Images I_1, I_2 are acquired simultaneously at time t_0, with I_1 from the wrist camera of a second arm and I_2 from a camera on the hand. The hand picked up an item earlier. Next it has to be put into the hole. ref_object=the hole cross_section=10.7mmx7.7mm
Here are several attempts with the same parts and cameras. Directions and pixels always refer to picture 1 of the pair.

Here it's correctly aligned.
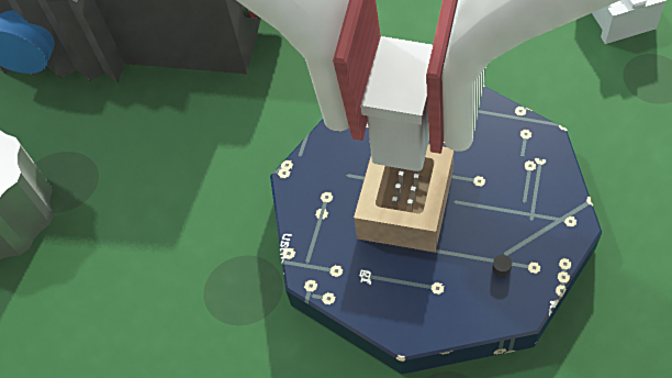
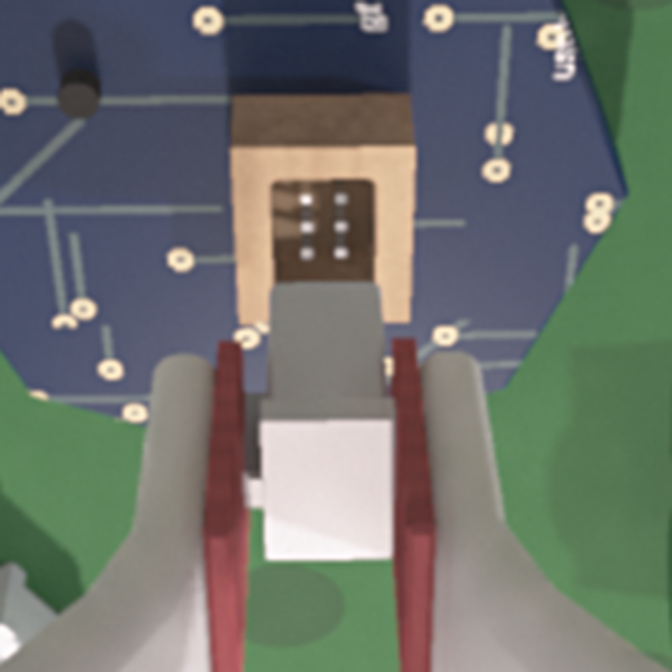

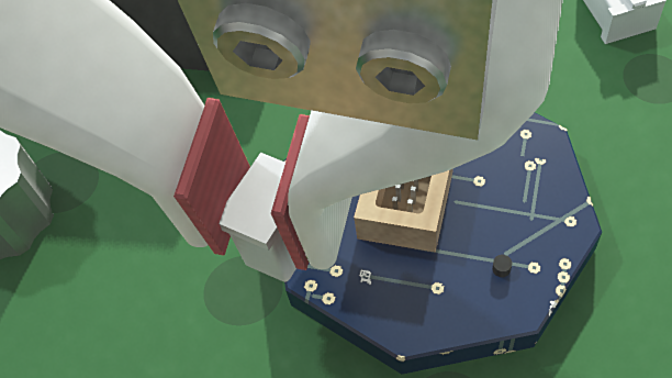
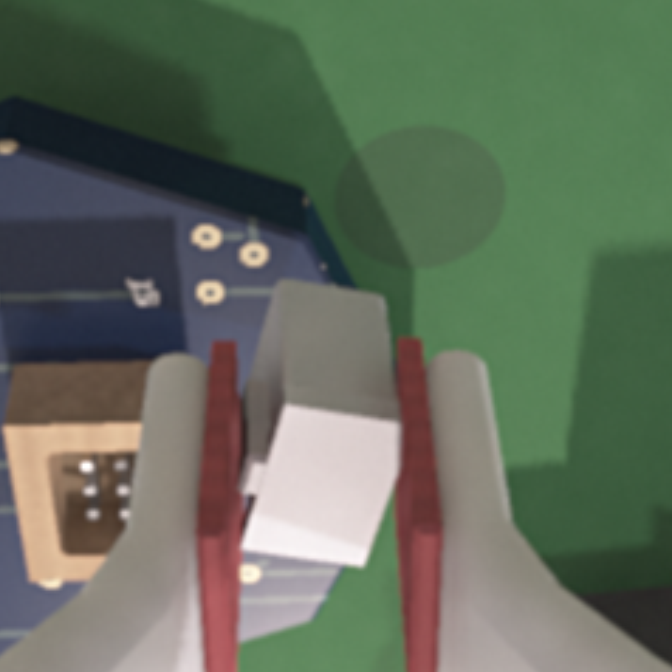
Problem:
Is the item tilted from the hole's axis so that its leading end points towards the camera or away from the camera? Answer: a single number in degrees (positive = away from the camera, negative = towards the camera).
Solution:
1

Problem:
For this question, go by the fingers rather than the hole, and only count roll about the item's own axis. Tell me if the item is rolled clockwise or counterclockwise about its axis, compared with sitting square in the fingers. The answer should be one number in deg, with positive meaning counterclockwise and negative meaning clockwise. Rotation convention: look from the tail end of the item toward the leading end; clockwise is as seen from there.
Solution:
-15

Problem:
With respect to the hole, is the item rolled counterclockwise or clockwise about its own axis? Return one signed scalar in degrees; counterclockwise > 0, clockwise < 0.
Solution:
-15

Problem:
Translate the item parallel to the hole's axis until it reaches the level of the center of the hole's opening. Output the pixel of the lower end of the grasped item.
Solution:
(283, 246)
